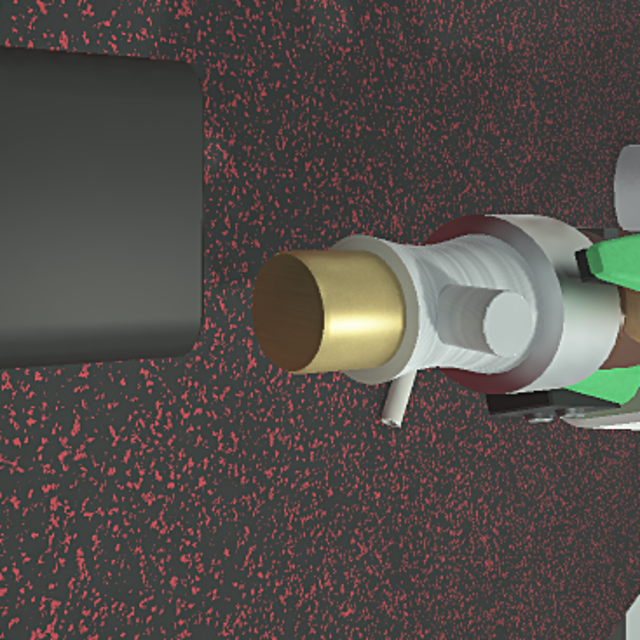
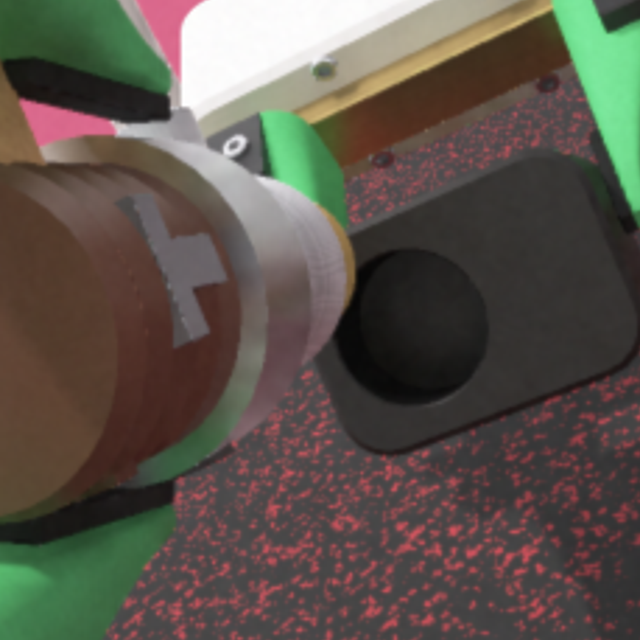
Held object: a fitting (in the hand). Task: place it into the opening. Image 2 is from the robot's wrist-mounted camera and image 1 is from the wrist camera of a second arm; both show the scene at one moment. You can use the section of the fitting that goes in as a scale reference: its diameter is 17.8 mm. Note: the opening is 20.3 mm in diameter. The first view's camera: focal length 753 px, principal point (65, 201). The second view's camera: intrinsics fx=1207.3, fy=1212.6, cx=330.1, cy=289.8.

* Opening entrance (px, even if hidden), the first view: (156, 254)
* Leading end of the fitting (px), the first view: (285, 312)
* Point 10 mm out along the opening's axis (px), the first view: (212, 253)
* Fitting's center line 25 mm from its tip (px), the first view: (418, 305)
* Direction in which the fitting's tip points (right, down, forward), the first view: [-0.94, -0.01, -0.35]
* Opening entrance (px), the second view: (409, 328)
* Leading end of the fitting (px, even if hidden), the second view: (285, 269)
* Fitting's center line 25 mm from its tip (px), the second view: (209, 287)
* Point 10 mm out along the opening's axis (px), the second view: (392, 338)
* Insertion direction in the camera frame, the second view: [0.27, -0.09, 0.96]
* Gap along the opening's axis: 14 mm
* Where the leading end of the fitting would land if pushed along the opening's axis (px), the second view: (319, 261)
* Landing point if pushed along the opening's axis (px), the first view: (198, 316)
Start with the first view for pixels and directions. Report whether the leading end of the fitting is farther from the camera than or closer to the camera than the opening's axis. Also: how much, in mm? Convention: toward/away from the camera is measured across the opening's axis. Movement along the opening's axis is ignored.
12 mm closer
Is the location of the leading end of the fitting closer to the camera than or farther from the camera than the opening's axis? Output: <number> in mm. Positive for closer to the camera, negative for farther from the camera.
12
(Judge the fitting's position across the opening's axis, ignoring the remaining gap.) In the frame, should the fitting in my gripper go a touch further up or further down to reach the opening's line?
up
